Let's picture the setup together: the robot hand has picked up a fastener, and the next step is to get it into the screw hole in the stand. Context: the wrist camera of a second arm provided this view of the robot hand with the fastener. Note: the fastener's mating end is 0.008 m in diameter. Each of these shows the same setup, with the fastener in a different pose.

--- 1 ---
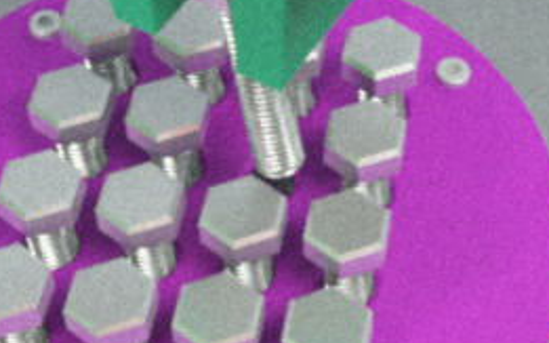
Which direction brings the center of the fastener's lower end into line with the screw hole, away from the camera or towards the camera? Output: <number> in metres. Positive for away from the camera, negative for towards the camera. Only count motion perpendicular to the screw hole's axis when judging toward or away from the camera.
+0.0102
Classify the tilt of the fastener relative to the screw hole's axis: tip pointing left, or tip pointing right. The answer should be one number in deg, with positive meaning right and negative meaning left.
+6
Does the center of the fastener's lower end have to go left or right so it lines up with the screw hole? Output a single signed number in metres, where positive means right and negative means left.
-0.0018
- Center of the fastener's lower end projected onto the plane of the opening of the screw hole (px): [283, 227]

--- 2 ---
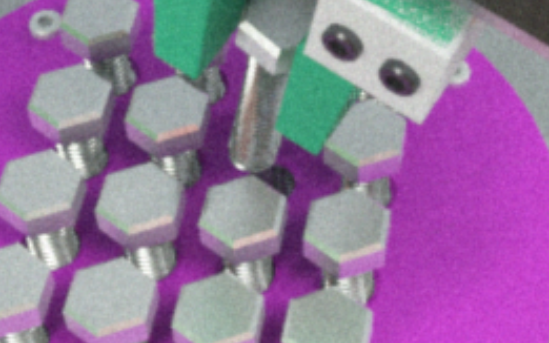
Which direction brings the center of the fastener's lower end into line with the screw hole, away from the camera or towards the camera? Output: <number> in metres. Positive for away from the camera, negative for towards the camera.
+0.0035
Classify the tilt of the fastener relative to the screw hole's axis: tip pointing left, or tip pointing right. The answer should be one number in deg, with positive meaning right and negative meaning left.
-9
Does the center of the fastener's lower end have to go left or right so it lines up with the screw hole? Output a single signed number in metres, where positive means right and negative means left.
+0.0025
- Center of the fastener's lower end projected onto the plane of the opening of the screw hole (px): [255, 197]

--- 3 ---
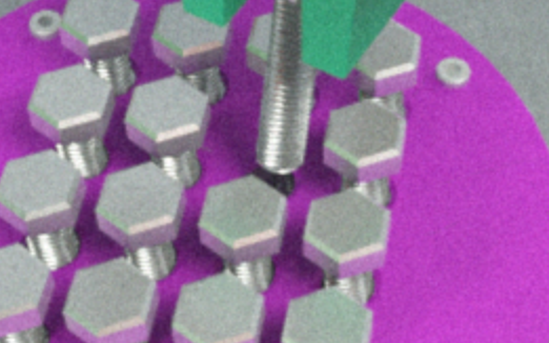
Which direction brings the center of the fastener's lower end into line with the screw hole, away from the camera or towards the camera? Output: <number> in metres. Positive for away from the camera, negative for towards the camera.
+0.0021
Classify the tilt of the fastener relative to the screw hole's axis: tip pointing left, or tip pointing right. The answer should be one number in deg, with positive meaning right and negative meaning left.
-8
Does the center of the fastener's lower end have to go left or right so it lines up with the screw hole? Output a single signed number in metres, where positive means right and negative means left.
-0.0019
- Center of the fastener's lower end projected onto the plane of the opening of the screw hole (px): [281, 188]

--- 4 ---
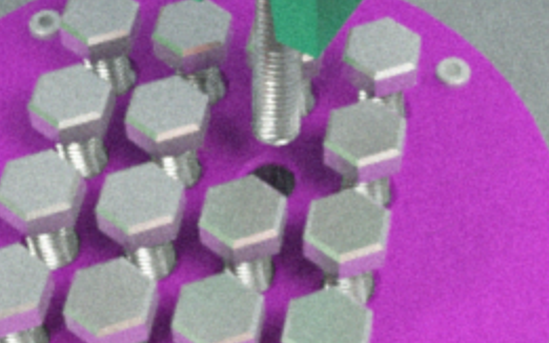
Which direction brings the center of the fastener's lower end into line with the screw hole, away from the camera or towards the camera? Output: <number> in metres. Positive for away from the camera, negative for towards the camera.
-0.0005
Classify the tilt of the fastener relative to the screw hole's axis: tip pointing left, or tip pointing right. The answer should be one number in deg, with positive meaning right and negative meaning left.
-4
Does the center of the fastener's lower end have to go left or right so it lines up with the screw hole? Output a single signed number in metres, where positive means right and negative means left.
-0.0015
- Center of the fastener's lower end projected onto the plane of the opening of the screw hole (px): [278, 176]

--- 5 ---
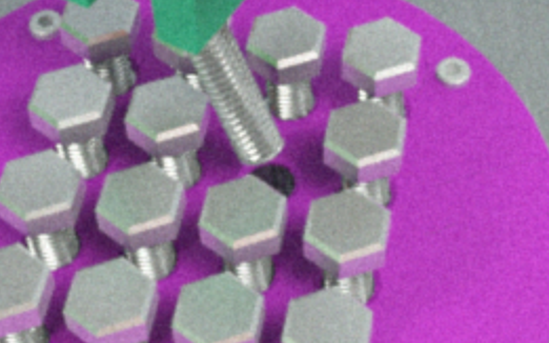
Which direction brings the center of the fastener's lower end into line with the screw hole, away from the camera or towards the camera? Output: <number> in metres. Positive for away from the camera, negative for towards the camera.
+0.0019
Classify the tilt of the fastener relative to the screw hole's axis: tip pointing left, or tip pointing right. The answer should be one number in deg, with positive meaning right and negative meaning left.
+18
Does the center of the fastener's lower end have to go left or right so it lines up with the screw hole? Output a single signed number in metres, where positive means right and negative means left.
+0.0010
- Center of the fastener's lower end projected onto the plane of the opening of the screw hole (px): [264, 189]

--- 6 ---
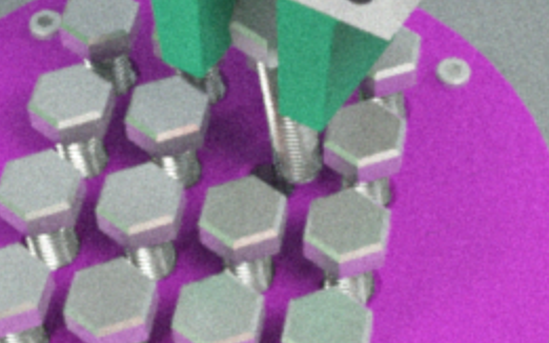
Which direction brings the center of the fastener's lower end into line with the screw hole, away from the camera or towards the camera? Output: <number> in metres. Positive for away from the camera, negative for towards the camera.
+0.0005
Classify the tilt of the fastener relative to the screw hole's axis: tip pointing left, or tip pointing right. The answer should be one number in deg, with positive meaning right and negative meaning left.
+3
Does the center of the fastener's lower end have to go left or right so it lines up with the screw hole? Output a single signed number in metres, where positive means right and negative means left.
-0.0051
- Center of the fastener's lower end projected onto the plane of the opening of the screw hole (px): [299, 180]

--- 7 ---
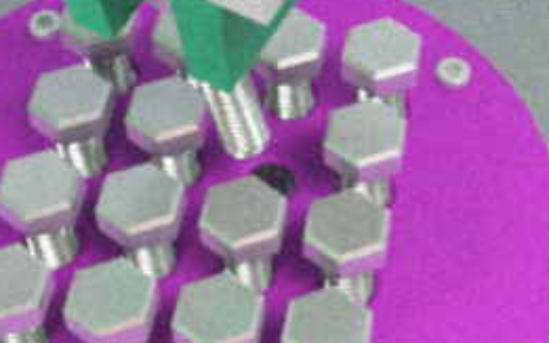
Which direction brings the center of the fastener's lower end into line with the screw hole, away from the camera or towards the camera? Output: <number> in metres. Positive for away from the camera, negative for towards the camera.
+0.0002
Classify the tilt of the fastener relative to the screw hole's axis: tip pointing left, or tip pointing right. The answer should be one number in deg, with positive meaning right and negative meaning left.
+9
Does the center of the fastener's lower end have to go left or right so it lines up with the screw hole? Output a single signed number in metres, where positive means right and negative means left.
+0.0034
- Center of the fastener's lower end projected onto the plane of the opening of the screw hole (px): [249, 182]

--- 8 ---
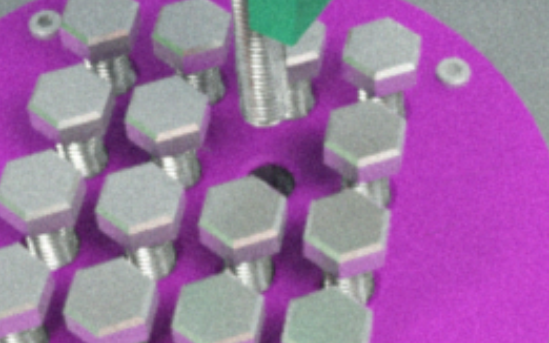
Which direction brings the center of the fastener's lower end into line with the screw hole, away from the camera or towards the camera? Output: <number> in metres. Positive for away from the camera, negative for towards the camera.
0.0000
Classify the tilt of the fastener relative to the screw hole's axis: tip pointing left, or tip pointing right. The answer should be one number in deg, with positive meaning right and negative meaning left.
0
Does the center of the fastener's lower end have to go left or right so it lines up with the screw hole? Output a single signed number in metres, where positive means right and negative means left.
0.0000
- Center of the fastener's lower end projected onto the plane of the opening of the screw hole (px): [269, 179]
